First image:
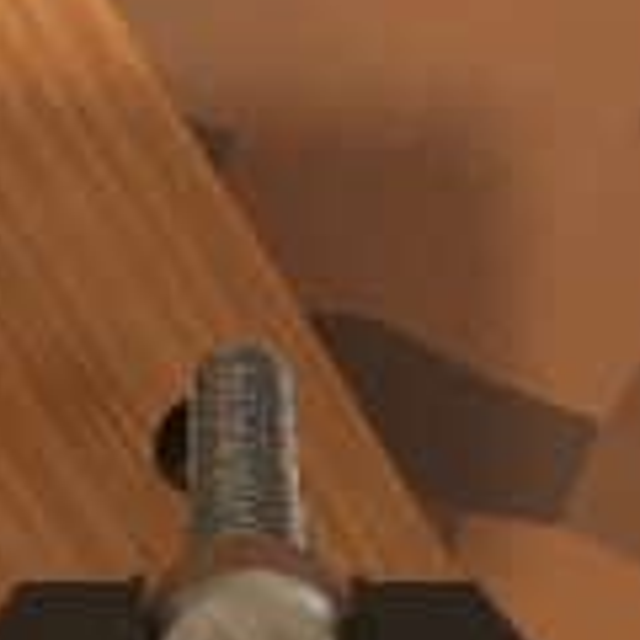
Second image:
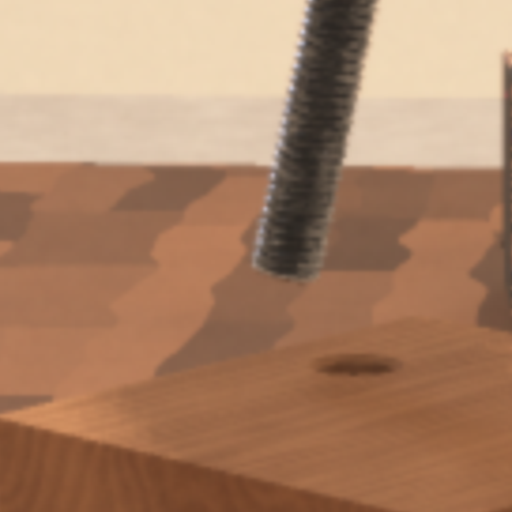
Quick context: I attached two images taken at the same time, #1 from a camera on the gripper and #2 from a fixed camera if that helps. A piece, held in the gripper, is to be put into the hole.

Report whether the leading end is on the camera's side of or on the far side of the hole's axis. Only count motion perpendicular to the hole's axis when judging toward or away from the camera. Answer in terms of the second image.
camera's side
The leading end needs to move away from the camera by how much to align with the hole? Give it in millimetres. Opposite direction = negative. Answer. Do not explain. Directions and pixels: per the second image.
+1.6
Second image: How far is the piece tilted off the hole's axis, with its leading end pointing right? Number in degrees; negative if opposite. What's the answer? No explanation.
-12
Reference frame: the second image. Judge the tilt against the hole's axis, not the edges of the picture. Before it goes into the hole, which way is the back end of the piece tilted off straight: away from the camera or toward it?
The back end is tilted 7° toward the camera.
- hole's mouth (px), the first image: [210, 449]
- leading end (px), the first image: [241, 387]
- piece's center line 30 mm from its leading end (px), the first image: [246, 573]
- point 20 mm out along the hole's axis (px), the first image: [258, 519]
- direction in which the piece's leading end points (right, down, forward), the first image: [0.00, -0.41, 0.91]
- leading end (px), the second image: [285, 270]
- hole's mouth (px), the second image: [355, 364]
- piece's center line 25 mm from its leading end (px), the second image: [330, 56]
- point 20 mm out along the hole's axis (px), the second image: [353, 188]
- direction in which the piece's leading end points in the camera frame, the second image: [-0.23, 0.90, 0.36]
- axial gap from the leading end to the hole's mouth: 11.1 mm
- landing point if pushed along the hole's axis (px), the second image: [286, 368]
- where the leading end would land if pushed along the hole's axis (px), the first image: [214, 356]
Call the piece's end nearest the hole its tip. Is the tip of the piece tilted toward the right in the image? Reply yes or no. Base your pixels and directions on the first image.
yes
